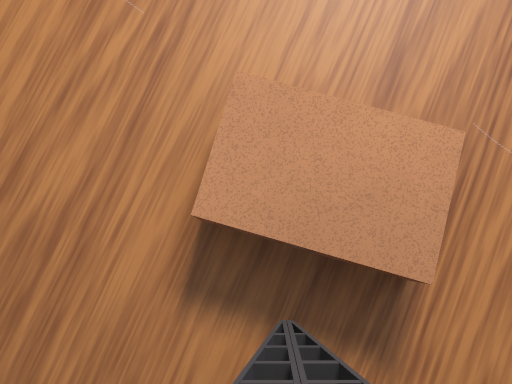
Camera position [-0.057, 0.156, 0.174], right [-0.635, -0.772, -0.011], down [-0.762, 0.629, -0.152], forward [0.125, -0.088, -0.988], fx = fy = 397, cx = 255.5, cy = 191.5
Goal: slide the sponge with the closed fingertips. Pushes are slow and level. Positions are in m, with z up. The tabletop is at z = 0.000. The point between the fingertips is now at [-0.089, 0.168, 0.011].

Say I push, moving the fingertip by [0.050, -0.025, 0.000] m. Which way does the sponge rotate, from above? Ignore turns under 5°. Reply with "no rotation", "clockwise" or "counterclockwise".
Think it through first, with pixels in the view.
The push goes from [286, 335] to [254, 198].
In the view, it goes mostly up.
The center of mass is at [324, 179].
The push's line passes left of the center of mass.
Pushing up, left of the center of mass, turns it clockwise.
Answer: clockwise

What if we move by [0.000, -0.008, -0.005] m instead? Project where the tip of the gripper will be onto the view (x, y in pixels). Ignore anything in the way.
[301, 319]
